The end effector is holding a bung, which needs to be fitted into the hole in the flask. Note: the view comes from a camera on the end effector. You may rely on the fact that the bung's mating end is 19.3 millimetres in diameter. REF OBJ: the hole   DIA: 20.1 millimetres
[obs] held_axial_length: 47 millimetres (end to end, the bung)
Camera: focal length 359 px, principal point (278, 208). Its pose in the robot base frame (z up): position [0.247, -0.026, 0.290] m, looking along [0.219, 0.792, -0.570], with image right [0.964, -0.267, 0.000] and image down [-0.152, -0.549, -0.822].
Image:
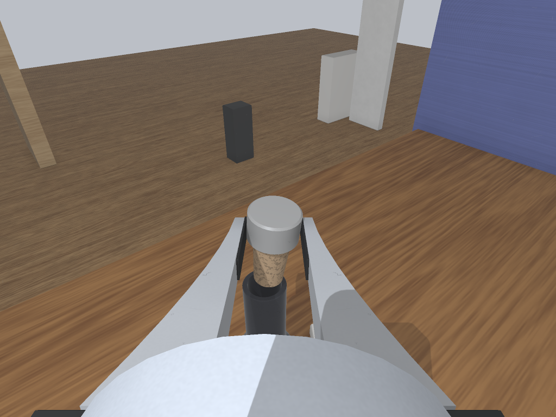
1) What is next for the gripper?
Tilt the bung's rear end 5° left and 4° away from the camera, pivoting on its tip. Shift the bung 2 mm left and 2 mm away from the camera. Then push it straight in.
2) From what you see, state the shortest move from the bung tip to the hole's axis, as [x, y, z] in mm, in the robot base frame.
[-1.8, 2.3, 0.0]
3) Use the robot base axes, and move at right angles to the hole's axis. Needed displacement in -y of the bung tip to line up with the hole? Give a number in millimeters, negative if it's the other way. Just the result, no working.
-2
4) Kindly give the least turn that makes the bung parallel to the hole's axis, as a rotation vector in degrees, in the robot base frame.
[-5, -4, 0]
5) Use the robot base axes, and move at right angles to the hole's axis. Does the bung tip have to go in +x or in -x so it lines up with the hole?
-x
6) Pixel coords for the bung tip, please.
(268, 275)
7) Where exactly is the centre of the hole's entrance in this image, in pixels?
(264, 283)
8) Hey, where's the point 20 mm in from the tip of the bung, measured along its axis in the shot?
(271, 250)
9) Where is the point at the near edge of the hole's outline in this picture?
(264, 297)
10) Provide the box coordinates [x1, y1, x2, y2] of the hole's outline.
[247, 271, 281, 297]
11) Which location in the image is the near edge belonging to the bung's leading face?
(268, 287)
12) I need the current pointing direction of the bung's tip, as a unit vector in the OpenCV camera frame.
[-0.09, 0.78, 0.61]
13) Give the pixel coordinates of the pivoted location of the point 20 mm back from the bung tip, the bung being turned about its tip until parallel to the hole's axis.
(267, 248)
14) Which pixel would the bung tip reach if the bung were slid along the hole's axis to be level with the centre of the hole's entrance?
(268, 286)
